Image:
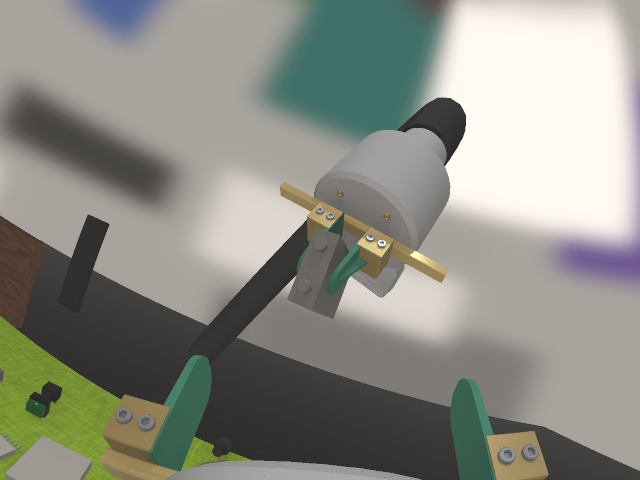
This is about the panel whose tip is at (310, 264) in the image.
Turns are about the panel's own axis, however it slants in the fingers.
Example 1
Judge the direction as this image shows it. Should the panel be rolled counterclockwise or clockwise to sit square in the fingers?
clockwise

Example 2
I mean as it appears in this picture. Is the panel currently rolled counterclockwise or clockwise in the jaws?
counterclockwise
